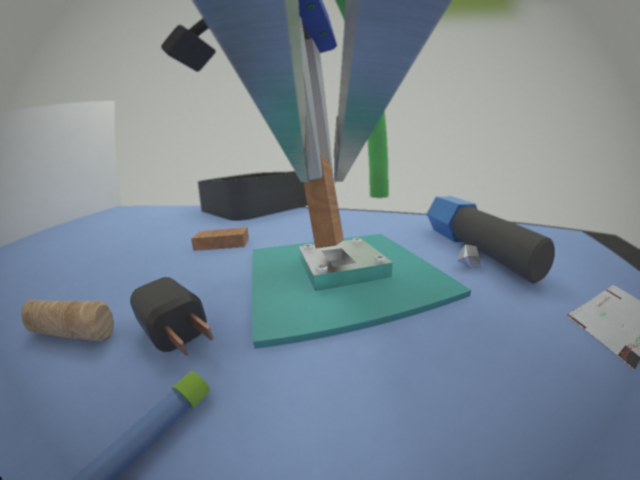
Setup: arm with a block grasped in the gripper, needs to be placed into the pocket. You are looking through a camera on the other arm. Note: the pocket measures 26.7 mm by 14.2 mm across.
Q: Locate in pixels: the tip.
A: [330, 244]

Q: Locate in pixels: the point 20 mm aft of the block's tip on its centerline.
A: [325, 211]

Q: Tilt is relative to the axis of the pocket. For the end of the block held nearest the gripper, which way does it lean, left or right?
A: left

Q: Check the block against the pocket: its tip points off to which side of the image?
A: Right

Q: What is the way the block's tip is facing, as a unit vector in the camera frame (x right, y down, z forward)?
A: [0.17, 0.98, 0.07]

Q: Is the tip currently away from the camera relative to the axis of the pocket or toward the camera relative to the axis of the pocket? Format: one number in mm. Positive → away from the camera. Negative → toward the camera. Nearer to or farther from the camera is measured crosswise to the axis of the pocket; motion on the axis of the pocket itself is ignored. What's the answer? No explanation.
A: 0.5

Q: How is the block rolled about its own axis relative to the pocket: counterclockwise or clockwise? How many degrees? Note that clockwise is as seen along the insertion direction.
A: 28° clockwise

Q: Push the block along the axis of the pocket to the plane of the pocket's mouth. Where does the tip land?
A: [331, 256]

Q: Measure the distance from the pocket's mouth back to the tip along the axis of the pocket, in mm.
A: 7.9

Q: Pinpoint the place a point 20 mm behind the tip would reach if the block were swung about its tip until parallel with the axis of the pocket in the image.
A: [329, 211]

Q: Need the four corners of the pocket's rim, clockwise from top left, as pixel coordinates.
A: [321, 250], [341, 247], [356, 263], [333, 266]

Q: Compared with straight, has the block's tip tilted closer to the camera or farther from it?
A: Closer to the camera.

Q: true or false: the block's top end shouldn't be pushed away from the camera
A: true

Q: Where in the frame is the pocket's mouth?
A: [337, 256]

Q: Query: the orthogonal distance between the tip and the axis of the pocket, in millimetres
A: 4.1
